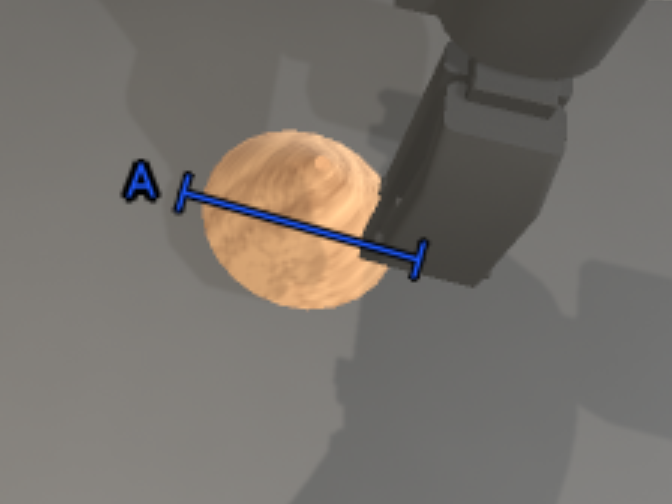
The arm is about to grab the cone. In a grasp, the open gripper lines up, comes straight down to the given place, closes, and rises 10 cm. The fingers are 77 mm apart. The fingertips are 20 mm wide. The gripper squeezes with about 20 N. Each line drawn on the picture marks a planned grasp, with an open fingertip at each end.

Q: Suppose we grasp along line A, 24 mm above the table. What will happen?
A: It slips out of the fingers as they lift.
